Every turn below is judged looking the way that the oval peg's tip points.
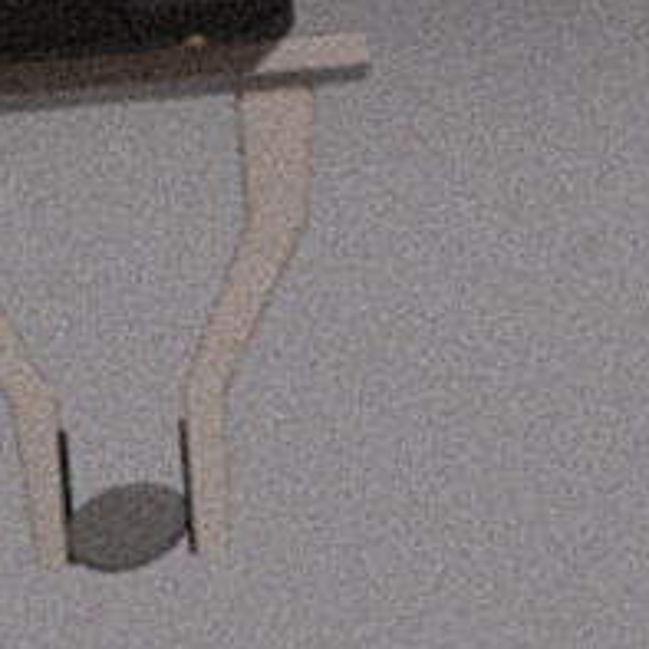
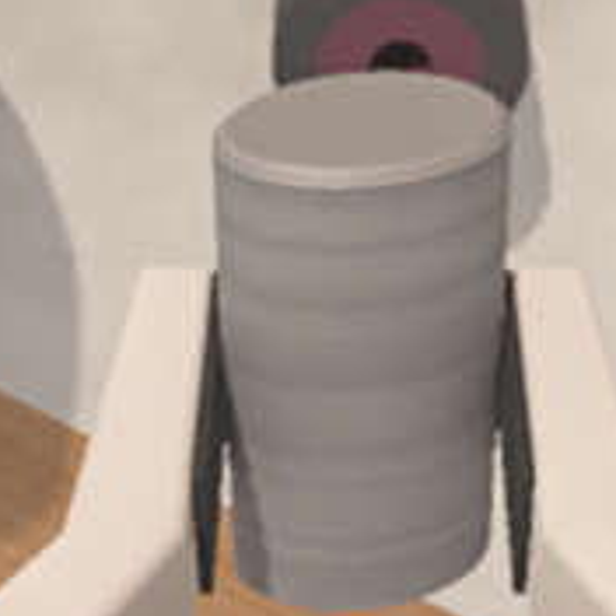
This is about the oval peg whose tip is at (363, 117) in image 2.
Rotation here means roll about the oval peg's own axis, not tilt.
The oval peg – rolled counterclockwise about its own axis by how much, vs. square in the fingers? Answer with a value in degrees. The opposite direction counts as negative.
-14
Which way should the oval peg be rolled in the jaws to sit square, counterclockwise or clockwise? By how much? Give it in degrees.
counterclockwise, 14°
